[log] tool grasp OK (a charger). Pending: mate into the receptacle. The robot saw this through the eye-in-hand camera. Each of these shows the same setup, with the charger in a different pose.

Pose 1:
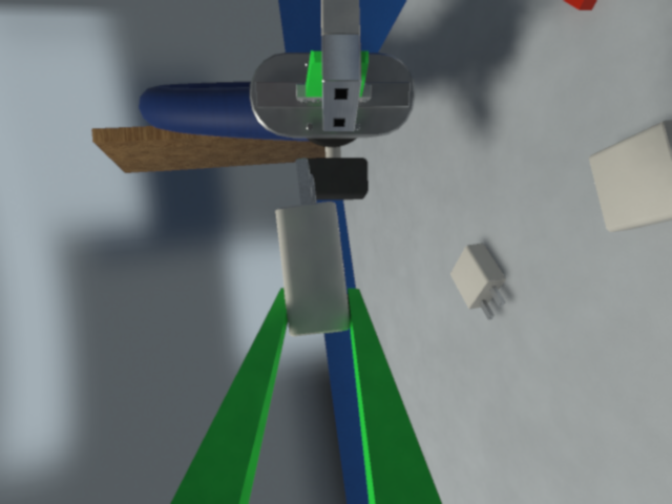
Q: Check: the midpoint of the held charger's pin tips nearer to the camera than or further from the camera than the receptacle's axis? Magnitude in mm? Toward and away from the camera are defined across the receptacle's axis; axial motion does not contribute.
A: Nearer, 6.5 mm

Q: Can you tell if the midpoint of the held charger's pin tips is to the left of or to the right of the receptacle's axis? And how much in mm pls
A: Left, 14.1 mm

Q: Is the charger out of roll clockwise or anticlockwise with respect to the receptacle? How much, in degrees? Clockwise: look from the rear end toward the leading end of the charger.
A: Anticlockwise, 3°

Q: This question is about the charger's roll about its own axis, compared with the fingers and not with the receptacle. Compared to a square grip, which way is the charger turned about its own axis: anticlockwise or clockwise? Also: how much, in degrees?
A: Anticlockwise, 3°

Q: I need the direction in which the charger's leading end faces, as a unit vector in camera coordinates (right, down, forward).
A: [-0.12, -0.99, 0.06]

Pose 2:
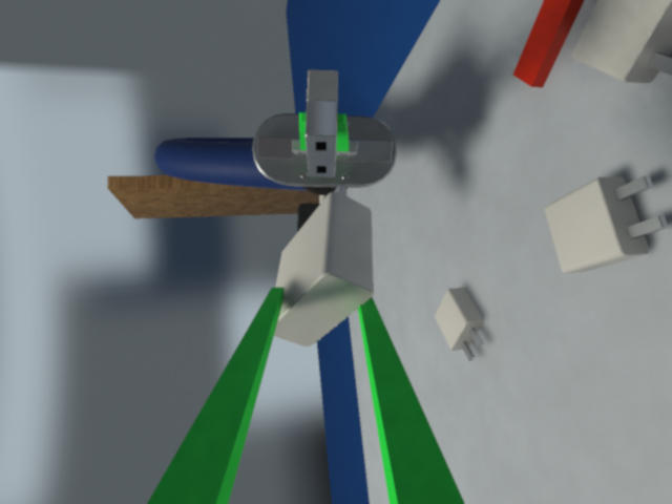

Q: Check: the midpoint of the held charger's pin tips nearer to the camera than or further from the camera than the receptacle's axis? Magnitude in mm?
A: Nearer, 6.6 mm

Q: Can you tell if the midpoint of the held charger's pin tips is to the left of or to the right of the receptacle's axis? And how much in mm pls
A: Right, 3.2 mm

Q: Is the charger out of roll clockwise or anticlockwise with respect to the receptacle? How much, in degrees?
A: Clockwise, 30°

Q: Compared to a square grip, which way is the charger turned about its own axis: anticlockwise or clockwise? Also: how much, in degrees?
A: Clockwise, 31°

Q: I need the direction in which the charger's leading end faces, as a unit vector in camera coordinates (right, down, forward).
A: [0.04, -0.74, 0.68]

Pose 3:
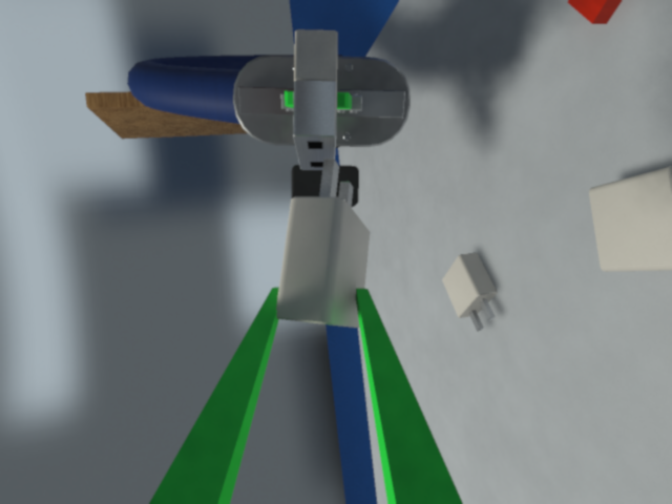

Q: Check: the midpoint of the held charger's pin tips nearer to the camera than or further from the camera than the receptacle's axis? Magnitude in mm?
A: Further, 7.9 mm

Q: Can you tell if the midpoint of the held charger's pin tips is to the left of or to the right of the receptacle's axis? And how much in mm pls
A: Right, 9.4 mm

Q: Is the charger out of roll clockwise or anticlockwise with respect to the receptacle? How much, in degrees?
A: Anticlockwise, 18°

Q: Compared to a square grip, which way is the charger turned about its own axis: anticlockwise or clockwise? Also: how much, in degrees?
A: Anticlockwise, 18°

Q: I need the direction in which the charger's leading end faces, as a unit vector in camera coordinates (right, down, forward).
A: [0.11, -0.98, 0.18]

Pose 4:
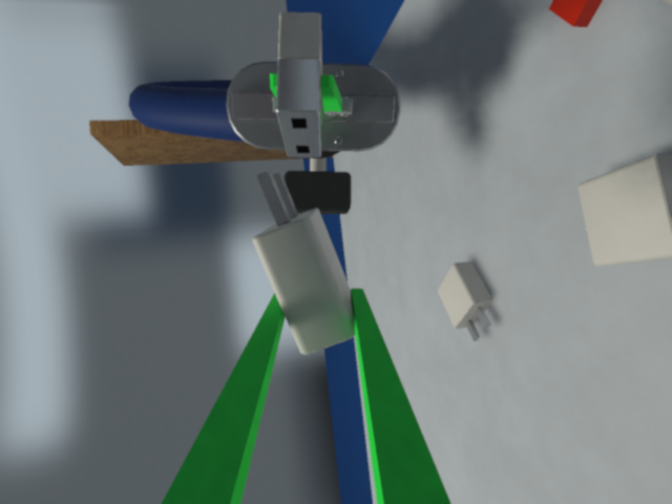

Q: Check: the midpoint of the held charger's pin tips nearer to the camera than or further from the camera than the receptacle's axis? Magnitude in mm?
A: Nearer, 5.1 mm

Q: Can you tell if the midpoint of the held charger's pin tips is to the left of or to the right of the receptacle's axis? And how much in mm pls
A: Left, 11.0 mm

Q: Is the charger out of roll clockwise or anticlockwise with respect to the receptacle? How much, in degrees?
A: Anticlockwise, 6°

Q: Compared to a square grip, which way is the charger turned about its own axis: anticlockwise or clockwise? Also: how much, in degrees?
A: Anticlockwise, 2°

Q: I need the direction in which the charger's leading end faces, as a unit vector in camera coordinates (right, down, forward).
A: [-0.36, -0.92, -0.16]

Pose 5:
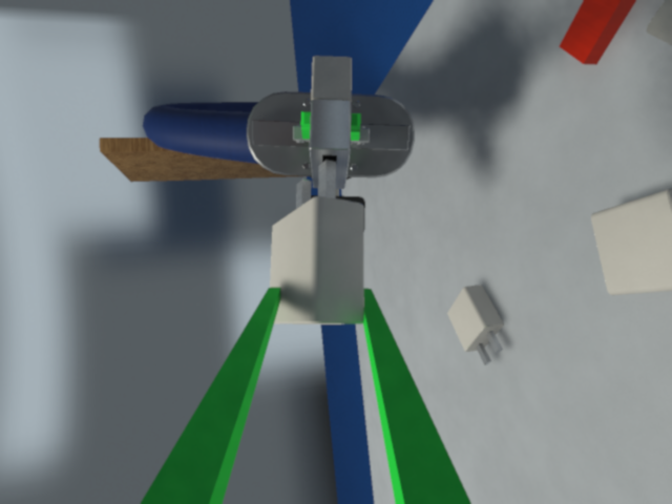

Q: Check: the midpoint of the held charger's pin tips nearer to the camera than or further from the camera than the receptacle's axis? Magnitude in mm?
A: Further, 1.4 mm

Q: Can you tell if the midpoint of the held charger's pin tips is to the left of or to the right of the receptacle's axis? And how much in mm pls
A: Left, 5.8 mm

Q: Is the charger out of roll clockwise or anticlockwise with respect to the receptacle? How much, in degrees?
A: Clockwise, 27°

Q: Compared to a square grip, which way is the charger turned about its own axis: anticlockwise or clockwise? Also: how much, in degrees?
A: Clockwise, 27°

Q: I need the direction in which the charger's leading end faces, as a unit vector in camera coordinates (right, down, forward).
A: [0.01, -0.98, 0.19]

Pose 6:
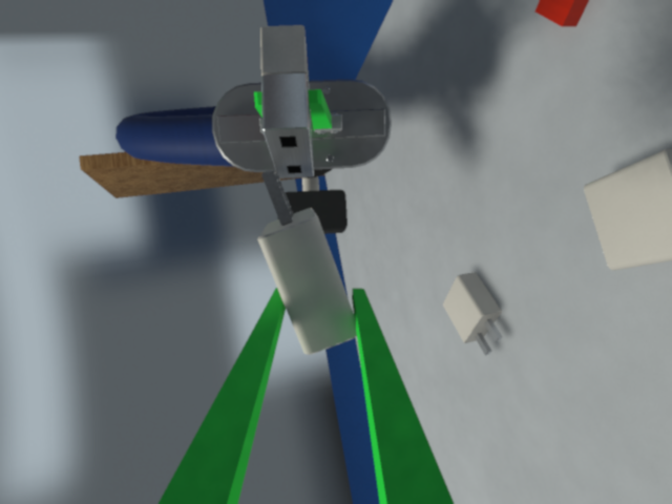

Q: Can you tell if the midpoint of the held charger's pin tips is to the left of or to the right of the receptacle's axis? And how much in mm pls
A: Left, 7.8 mm

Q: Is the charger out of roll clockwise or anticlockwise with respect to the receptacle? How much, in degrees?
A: 0°

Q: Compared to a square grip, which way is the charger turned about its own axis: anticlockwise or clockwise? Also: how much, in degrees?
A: Clockwise, 5°

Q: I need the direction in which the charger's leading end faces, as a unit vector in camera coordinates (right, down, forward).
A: [-0.34, -0.92, -0.20]

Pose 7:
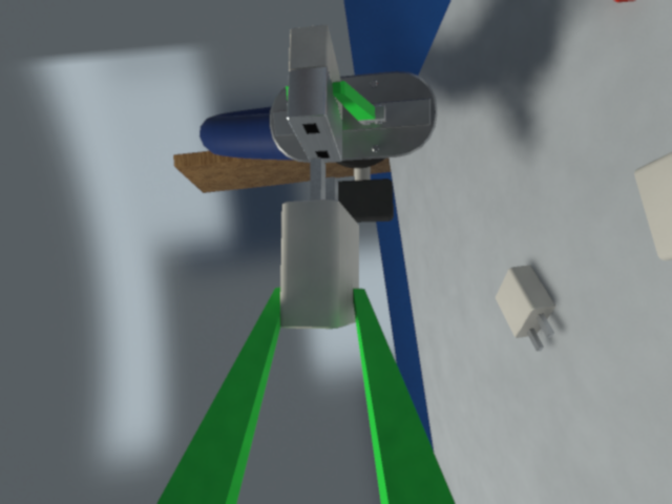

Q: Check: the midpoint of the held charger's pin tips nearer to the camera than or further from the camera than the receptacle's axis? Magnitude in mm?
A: Nearer, 0.7 mm

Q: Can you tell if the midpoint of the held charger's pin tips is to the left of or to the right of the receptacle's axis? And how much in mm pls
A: Right, 3.4 mm

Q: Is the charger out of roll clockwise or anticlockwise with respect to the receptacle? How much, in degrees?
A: Anticlockwise, 3°

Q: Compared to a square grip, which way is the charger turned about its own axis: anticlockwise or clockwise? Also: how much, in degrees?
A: Anticlockwise, 14°

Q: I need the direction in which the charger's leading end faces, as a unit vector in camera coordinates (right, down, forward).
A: [0.00, -0.99, 0.13]

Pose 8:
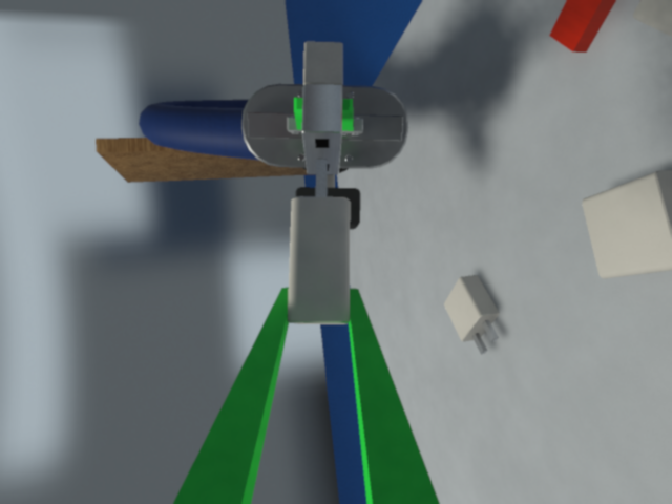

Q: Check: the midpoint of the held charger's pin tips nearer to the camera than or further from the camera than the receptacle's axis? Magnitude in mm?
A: 0.0 mm

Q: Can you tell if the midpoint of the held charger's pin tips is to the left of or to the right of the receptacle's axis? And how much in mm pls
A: 0.0 mm

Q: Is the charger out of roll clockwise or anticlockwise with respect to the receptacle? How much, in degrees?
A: 0°

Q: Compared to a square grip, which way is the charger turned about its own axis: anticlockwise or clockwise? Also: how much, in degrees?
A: 0°

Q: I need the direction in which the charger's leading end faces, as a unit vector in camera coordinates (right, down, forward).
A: [0.01, -0.98, 0.19]
